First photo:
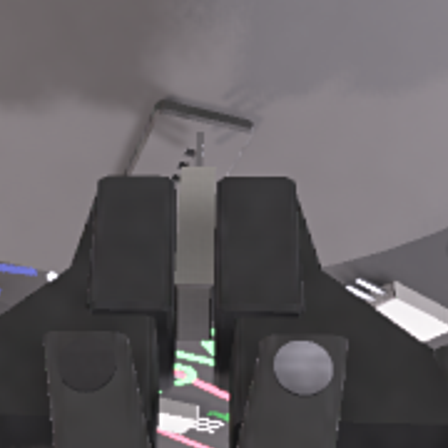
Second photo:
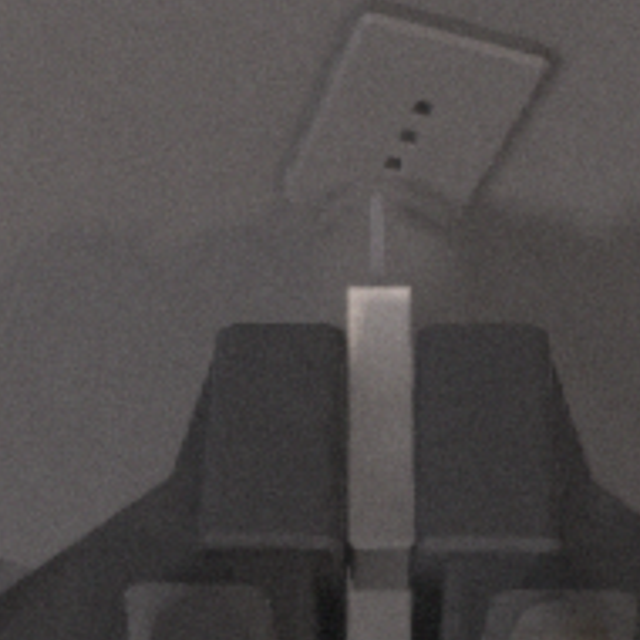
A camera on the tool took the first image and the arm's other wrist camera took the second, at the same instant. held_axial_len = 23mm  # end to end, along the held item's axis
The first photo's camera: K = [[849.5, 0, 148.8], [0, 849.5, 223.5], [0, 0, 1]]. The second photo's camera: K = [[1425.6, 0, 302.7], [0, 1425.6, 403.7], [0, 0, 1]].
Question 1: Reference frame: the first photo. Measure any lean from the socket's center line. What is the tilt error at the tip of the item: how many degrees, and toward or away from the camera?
9° away from the camera

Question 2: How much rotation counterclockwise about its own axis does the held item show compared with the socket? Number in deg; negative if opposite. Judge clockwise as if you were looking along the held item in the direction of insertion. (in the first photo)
19

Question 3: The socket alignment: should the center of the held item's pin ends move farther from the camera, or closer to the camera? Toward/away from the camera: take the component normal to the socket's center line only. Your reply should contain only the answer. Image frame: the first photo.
Farther

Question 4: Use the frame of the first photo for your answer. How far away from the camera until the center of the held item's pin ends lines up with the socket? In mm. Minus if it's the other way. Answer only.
5.2

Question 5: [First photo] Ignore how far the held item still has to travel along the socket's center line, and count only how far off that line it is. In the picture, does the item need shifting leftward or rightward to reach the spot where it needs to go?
It needs shifting leftward.

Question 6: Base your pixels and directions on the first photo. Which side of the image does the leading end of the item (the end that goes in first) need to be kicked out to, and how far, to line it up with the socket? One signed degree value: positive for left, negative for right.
2°

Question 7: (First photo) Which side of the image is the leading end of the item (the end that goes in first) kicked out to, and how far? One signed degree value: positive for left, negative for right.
-2°
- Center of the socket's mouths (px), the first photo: (183, 166)
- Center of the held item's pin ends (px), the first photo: (200, 151)
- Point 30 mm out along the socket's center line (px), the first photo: (180, 403)
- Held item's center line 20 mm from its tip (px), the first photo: (194, 289)
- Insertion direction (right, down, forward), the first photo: [0.03, -0.82, 0.57]
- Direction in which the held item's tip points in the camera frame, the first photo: [0.07, -0.72, 0.69]
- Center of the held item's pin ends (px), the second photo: (376, 219)
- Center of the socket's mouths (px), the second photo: (409, 138)
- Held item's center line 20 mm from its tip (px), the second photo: (381, 517)
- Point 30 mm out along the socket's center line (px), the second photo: (406, 584)
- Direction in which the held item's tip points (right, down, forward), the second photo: [0.01, -0.91, 0.41]
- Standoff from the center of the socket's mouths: 2.1 mm
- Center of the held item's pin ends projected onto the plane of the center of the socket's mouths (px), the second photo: (377, 195)
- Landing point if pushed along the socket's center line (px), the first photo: (200, 137)

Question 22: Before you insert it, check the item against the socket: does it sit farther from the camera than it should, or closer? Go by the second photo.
Farther

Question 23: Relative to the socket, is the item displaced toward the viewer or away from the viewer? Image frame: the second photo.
Away from the viewer

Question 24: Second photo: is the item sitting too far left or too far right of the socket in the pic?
too far left

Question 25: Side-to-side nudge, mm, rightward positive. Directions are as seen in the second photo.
2.0 mm
